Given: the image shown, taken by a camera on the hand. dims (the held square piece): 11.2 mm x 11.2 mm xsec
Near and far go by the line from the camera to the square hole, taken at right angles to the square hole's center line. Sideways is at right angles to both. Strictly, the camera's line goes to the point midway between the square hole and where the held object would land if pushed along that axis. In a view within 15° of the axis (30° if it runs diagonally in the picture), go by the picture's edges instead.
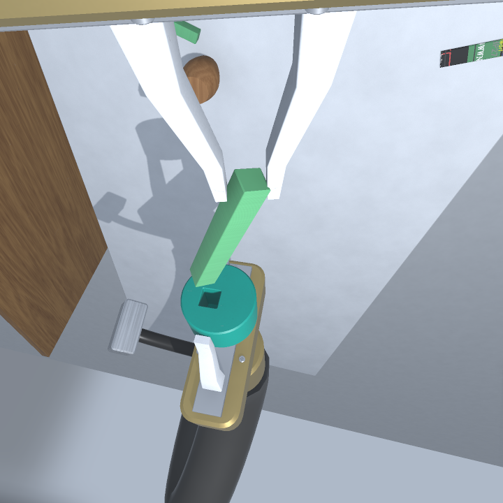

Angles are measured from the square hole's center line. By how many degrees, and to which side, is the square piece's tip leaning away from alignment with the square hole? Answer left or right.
21 degrees, left
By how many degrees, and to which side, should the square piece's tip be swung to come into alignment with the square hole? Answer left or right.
21 degrees, right
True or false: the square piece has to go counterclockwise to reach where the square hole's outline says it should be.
False.
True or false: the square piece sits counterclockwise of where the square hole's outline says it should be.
True.
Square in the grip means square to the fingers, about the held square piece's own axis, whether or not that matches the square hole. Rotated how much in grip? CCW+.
+20°
